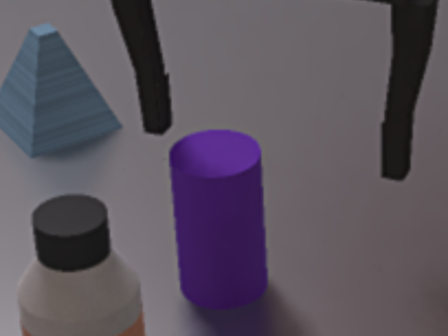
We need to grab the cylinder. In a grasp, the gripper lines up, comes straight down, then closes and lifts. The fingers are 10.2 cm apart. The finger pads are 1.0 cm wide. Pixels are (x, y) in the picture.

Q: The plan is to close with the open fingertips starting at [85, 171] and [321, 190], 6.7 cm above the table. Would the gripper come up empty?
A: Yes
